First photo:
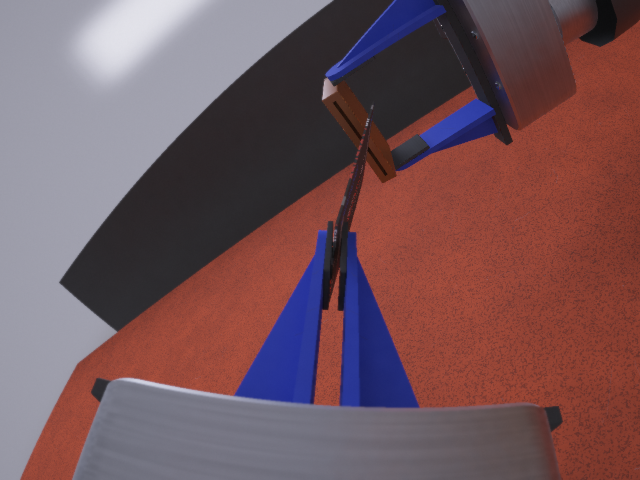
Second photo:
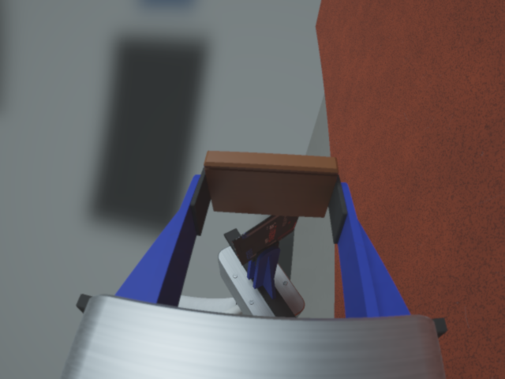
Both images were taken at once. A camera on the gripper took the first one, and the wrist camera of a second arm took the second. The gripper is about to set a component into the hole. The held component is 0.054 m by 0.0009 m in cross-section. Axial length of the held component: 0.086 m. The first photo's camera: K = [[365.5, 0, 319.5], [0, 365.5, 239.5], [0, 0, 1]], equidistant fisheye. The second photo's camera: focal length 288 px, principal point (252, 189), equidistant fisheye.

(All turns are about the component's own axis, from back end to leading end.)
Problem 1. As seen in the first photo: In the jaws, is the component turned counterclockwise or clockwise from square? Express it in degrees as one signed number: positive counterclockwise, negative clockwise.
-2

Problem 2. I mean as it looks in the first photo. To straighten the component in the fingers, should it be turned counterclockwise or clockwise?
counterclockwise

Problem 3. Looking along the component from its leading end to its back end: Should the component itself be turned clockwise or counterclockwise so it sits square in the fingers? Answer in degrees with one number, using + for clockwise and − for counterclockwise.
2

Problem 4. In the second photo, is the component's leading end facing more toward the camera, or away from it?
toward

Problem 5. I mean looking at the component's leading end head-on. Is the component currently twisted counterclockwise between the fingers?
yes
